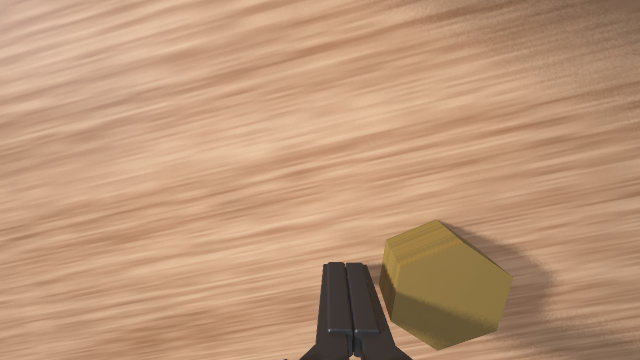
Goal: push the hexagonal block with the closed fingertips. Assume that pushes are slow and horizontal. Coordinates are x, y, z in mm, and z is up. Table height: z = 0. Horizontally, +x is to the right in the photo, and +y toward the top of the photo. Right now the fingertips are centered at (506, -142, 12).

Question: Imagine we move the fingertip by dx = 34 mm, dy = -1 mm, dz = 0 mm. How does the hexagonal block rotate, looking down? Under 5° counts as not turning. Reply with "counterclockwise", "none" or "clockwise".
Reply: none

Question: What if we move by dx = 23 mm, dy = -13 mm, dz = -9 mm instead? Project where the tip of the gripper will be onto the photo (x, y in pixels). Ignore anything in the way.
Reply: (381, 283)

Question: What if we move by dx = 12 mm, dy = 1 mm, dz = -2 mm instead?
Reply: (367, 268)

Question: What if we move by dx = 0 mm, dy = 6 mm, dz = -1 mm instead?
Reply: (345, 261)

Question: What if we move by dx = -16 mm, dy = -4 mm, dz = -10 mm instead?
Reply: (316, 266)
